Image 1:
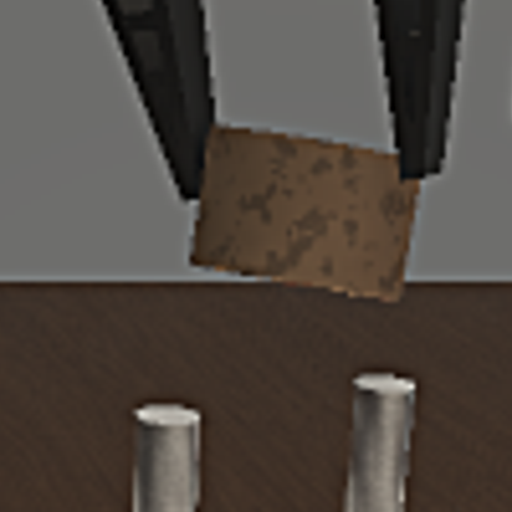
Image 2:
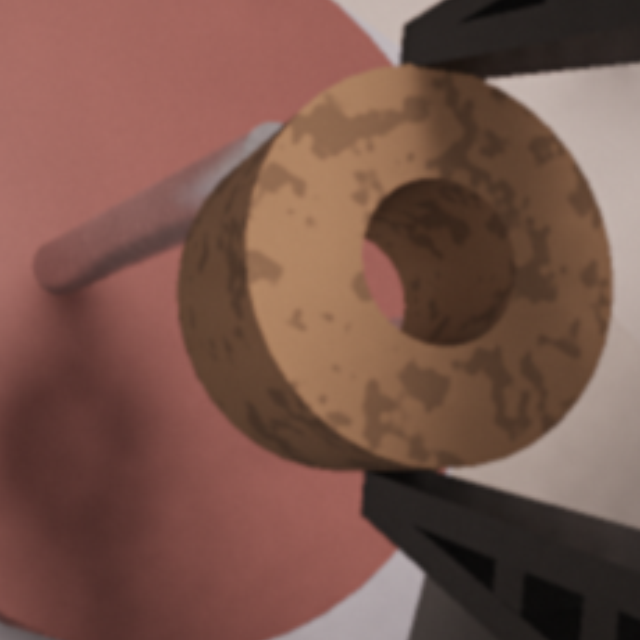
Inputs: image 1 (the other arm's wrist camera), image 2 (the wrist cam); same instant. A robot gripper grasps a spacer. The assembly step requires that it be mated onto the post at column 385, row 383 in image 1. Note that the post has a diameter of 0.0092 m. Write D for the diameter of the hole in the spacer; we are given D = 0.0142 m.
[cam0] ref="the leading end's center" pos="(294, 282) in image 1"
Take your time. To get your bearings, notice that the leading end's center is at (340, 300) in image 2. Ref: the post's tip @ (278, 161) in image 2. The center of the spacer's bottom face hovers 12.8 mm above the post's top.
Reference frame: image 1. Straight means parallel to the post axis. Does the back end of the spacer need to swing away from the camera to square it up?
No
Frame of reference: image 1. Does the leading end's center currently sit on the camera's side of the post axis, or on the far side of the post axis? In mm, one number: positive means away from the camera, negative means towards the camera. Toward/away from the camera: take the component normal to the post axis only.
8.9
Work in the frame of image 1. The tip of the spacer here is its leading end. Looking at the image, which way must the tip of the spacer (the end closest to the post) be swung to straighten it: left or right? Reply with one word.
right
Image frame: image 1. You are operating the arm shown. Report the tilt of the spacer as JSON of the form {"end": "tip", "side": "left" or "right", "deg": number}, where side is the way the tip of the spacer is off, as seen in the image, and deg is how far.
{"end": "tip", "side": "left", "deg": 5}
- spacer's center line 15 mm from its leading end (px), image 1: (310, 186)
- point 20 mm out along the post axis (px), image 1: (398, 256)
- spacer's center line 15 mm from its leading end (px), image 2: (406, 274)
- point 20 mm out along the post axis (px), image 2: (386, 109)
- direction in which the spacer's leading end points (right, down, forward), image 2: [-0.34, 0.17, 0.93]
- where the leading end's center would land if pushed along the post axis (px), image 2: (273, 318)
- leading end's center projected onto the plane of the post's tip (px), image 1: (288, 361)
